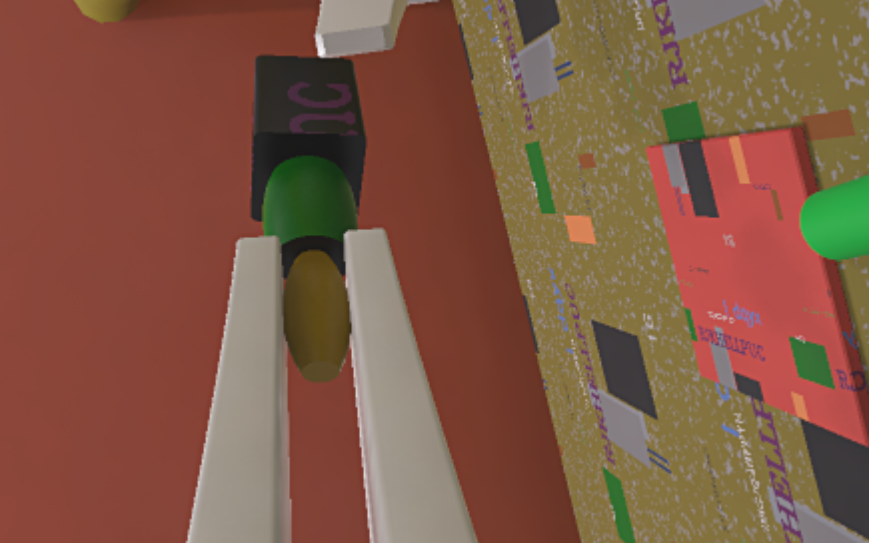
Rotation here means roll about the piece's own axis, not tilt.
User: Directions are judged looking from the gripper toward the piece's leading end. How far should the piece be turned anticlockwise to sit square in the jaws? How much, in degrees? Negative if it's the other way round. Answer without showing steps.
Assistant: 6
